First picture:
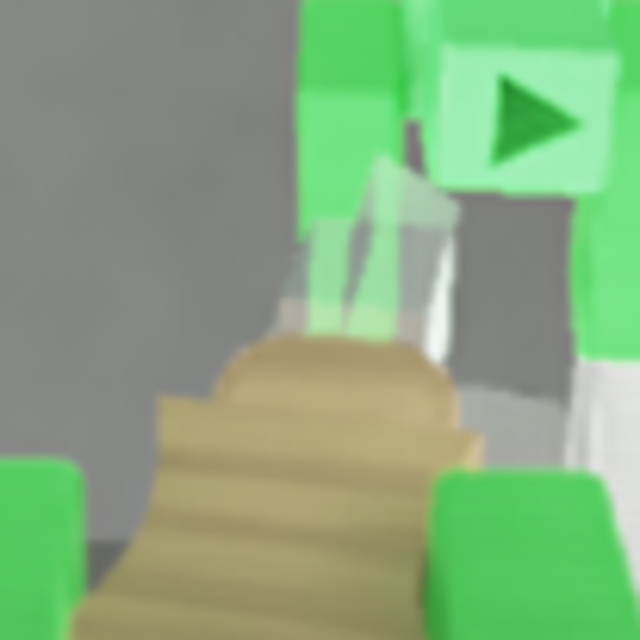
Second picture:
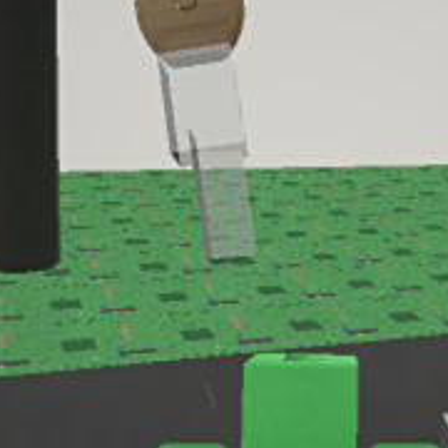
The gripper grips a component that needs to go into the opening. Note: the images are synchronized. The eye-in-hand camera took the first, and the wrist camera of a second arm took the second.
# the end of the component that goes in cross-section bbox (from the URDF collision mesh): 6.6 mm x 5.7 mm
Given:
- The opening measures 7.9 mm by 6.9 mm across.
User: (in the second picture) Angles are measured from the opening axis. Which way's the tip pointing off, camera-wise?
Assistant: Toward the camera.
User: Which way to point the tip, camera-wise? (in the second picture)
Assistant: Away from the camera.
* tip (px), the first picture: (404,197)
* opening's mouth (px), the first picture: (525,122)
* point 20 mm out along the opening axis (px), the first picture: (559,261)
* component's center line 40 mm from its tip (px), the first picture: (310,504)
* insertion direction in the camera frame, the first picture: [0.01, -0.34, 0.94]
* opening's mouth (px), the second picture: (303,358)
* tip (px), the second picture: (225,260)
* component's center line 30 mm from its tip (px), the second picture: (192,20)
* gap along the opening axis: 11.3 mm
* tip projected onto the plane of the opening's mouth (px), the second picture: (222,356)
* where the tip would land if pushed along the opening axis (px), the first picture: (396,122)
